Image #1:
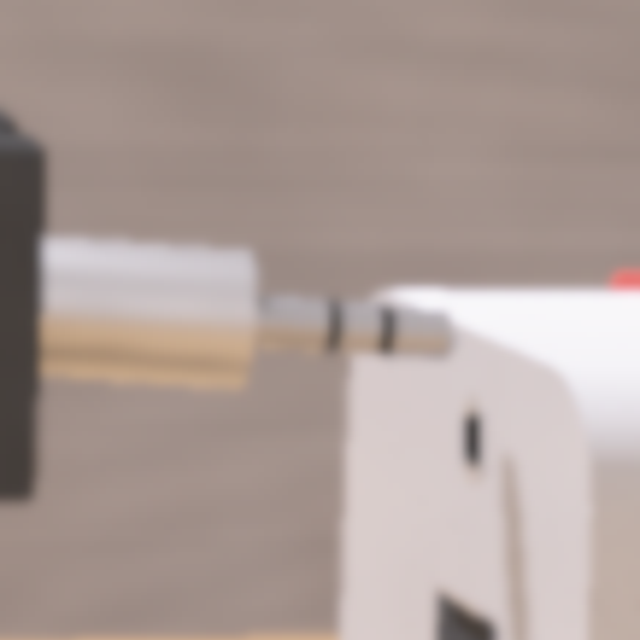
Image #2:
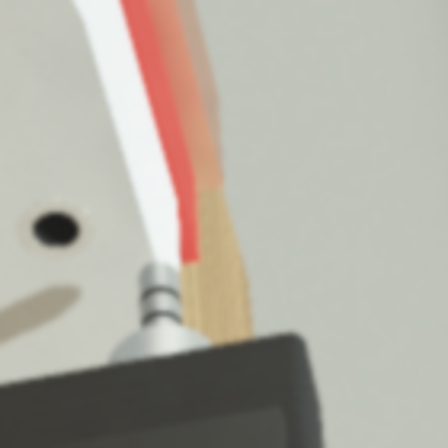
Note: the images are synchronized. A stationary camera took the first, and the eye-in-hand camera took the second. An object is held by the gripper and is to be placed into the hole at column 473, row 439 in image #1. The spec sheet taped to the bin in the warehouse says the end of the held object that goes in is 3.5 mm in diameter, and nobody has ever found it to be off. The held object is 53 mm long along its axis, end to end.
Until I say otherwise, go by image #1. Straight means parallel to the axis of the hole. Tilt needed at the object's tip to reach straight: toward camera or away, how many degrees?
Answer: Away, 7°
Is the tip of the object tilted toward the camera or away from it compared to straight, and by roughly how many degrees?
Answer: Toward the camera, 7°
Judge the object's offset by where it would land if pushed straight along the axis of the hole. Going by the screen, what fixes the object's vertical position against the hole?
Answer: Bring it lower
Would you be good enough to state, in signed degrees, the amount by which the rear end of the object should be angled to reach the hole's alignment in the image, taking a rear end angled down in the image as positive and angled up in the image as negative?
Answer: +4°
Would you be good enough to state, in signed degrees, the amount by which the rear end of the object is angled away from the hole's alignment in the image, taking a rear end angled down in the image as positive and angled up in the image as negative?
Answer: -4°
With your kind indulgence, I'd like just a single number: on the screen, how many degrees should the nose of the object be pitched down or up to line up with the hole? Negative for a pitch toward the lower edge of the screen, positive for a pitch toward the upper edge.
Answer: +4°
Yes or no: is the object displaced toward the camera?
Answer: Yes
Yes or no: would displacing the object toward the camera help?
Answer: No
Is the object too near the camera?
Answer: Yes
